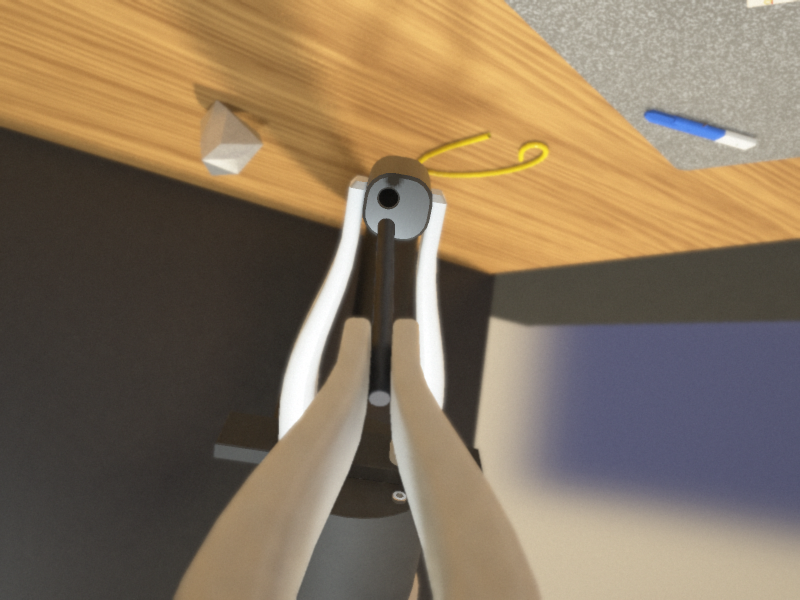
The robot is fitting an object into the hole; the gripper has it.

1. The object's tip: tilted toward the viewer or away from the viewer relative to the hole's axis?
Toward

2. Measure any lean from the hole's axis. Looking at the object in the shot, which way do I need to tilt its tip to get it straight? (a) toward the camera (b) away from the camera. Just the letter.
b

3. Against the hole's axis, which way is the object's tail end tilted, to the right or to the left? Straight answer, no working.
Right

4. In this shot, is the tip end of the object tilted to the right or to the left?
It's tilted to the left.

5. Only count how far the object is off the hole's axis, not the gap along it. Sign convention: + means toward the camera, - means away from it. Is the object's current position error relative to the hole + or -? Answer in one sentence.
The error is -.

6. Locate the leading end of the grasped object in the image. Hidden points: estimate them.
(386, 225)

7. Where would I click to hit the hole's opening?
(388, 198)

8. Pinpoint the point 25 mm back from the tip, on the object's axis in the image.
(384, 283)

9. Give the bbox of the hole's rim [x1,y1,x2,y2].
[378, 188, 398, 207]

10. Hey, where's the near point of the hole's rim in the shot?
(389, 188)

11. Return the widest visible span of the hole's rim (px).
19 px

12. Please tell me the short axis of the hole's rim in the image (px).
19 px

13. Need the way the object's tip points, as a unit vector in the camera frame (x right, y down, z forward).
[0.00, -0.62, 0.79]

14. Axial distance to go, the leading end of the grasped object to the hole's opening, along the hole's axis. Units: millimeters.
Can't tell exactly when looking along the axis: roughly 10 to 30 mm. A look from the side would settle it.

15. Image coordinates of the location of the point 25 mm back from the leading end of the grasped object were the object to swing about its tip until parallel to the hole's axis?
(383, 257)

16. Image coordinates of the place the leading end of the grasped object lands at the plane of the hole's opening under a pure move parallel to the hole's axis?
(387, 208)

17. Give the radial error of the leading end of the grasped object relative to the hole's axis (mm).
3.0 mm
